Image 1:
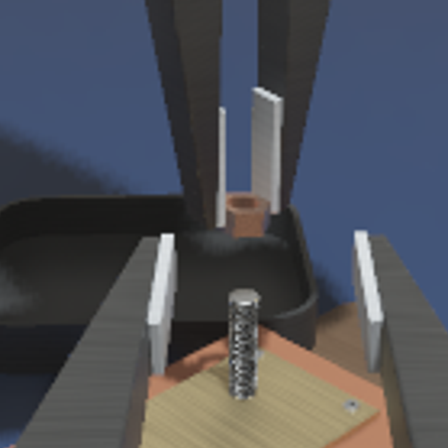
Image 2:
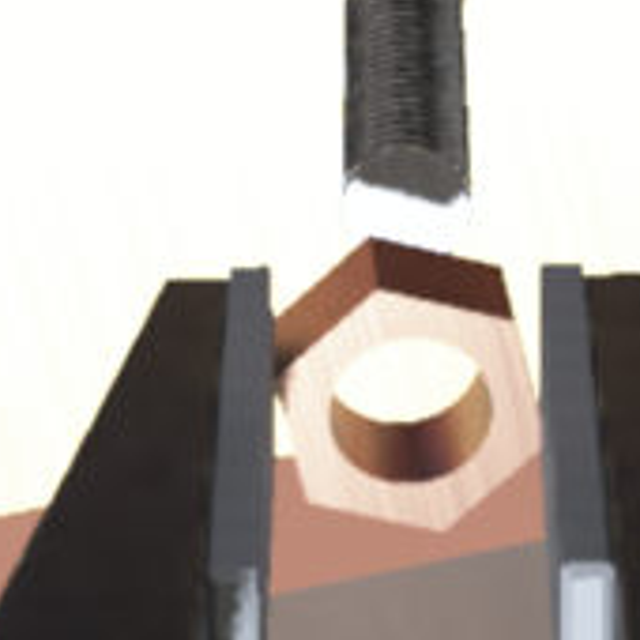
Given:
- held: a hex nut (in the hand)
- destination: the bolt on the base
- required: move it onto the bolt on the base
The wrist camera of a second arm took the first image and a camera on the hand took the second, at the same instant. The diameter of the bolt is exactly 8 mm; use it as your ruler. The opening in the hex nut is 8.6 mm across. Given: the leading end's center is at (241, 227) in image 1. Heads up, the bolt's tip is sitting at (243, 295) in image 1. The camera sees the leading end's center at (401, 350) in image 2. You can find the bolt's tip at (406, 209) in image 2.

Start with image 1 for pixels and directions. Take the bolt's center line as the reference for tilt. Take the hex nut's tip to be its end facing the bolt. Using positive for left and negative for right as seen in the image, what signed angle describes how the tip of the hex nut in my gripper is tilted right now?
4°
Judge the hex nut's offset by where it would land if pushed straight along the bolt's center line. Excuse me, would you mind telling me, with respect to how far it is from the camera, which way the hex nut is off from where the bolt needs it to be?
Too far from the camera
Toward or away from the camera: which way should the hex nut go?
Toward the camera
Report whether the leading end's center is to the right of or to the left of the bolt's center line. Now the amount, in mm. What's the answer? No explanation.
0.9 mm left
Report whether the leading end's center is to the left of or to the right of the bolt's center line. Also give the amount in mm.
0.9 mm left
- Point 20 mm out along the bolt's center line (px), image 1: (244, 226)
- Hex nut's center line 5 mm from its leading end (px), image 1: (242, 209)
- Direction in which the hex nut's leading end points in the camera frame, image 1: [-0.08, 0.92, 0.37]
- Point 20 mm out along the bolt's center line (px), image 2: (407, 375)
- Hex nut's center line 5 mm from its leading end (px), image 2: (408, 396)
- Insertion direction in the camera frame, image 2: [-0.01, -0.42, 0.91]
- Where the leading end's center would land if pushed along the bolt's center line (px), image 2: (399, 192)
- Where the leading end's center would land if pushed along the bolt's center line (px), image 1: (240, 294)
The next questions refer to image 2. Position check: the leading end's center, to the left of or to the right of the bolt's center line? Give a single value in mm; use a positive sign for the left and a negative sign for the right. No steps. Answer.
+0.4
